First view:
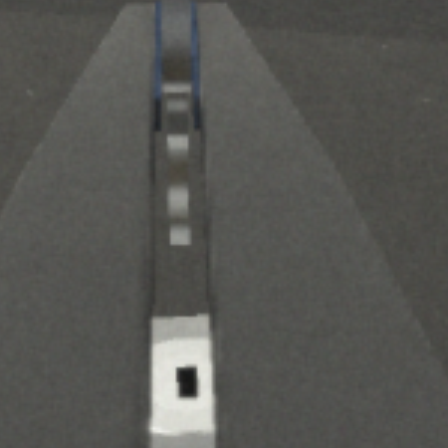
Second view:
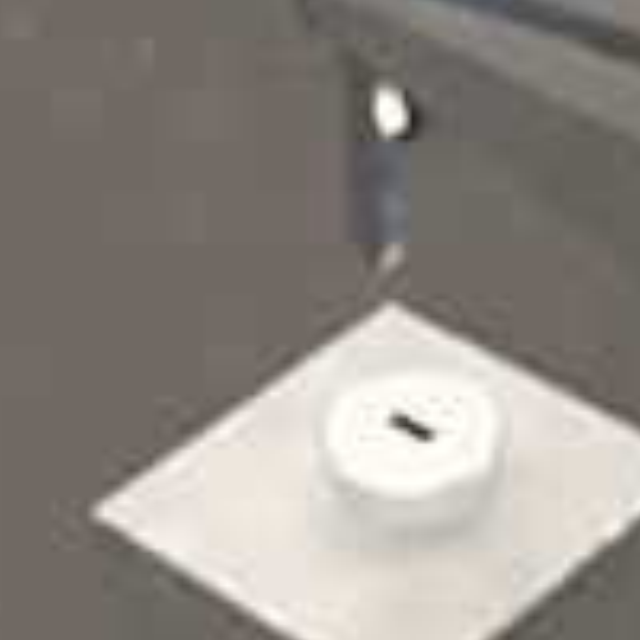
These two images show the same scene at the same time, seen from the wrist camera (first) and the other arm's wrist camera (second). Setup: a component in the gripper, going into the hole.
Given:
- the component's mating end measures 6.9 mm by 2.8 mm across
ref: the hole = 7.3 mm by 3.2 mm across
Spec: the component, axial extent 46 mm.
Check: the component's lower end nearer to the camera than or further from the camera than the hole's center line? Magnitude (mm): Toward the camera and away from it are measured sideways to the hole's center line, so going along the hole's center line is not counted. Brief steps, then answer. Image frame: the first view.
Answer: The first view: tip at (179, 240), hole at (187, 382)
The second view: tip at (381, 262), hole at (412, 427)
Let g be the gap along the axis, d the offset away from the first view's camera, and s the offset to the right in the first view
s ≈ 0.1 mm
In the first view it looks 19.6 mm out along the axis: 0.78 g + 0.62 d = 19.6
In the second view it looks -2.2 mm across the axis (right is positive): -0.71 d + 0.71 s = -2.2
Solving: g = 22.6 mm, d = 3.2 mm
So: further, 3.2 mm

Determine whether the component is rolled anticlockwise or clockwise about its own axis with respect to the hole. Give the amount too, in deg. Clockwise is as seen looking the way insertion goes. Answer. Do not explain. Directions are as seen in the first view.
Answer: clockwise, 2 degrees

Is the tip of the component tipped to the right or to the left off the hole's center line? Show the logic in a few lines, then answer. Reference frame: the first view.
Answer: Tip at (179, 240)
30 mm back along its center line: (176, 50)
If it were straight, that would be at (168, 51)
The difference has a component of 7.9 px to the right
At about 7.31 px/mm, that's 7.9 / 7.31 = 1.1 mm
Its rear end leans asin(1.1 / 30) = 2° that way, so its tip points to the left
So: left
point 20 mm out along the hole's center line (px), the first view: (180, 267)
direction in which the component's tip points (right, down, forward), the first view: [0.02, 0.94, 0.34]
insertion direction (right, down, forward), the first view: [0.05, 0.94, 0.35]
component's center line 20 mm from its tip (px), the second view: (373, 105)
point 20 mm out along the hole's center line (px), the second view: (402, 291)
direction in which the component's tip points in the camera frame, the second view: [0.00, 0.68, 0.73]
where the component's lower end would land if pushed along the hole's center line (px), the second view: (393, 417)
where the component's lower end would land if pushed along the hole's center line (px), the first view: (187, 368)

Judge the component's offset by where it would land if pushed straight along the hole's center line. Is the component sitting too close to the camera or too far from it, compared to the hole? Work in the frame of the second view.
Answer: Too far

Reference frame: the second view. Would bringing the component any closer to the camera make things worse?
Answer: No
